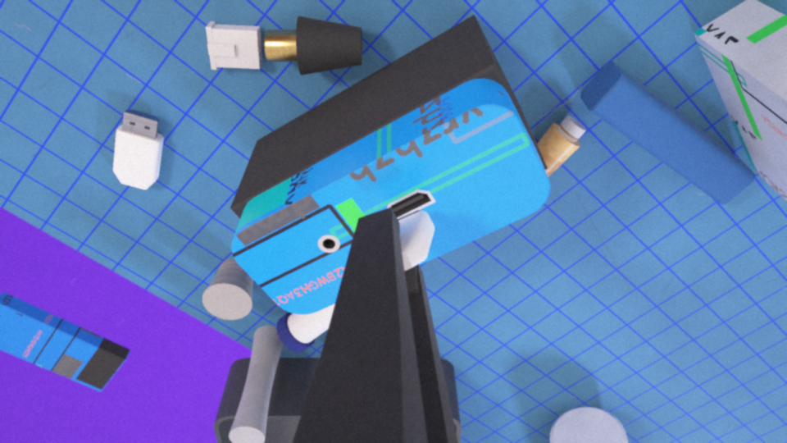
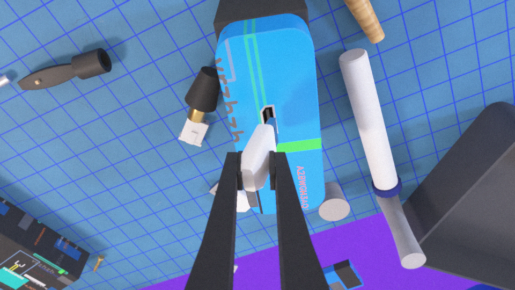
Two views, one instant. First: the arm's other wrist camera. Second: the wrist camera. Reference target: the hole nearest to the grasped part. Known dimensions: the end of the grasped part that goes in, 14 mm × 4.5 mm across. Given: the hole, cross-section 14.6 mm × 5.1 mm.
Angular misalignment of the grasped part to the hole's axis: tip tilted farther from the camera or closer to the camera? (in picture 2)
closer

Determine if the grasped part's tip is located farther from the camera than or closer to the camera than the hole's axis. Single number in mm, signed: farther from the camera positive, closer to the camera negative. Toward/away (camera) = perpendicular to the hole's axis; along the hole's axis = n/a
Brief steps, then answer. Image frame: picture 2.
Picture 2: tip at (272, 129), hole at (268, 120)
Picture 1: tip at (407, 221), hole at (408, 204)
Let g be the gap along the axis, d the offset away from picture 2's camera, and s the offset to the right in picture 2
s ≈ 1.5 mm
In picture 2 it looks 4.5 mm out along the axis: 0.52 g + 0.85 d - 0.01 s = 4.5
In picture 1 it looks -0.4 mm across the axis (right is positive): -0.92 d + 0.39 s = -0.4
Solving: g = 6.9 mm, d = 1.1 mm
So: 1.1

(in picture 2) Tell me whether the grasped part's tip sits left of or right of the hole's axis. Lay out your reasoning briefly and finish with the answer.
Tip at (272, 129), hole at (268, 120)
Gap along the axis ≈ 7.0 mm
Pushed straight in, it lands at (272, 121)
Its miss has a component of 3.2 px right
Scale that way ≈ 2.05 px/mm
Offset = 3.2 / 2.05 = 1.6 mm
So: right

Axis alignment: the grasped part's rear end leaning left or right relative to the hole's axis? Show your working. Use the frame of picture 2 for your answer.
Tip at (272, 129)
30 mm back along its center line: (253, 170)
If it were straight, that would be at (275, 169)
The difference has a component of 22.4 px left
At about 2.42 px/mm, that's 22.4 / 2.42 = 9.3 mm
Its rear end leans asin(9.3 / 30) = 18° that way, so its tip points right
So: left

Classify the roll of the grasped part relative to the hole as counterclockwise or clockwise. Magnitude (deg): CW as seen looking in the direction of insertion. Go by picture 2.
clockwise, 2°

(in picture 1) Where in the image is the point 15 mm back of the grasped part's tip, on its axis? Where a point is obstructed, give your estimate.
(401, 238)

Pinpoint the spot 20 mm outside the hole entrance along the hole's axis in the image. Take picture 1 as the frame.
(410, 241)

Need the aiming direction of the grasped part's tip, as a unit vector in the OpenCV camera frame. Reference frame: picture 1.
[0.16, -0.33, 0.93]

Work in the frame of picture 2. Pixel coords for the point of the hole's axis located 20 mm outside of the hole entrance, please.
(270, 143)

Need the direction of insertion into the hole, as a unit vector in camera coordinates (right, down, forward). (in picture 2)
[-0.01, -0.58, 0.82]

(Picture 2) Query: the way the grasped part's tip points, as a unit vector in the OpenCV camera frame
[0.30, -0.59, 0.75]

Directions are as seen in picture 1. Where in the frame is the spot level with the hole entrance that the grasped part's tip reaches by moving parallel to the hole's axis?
(407, 209)
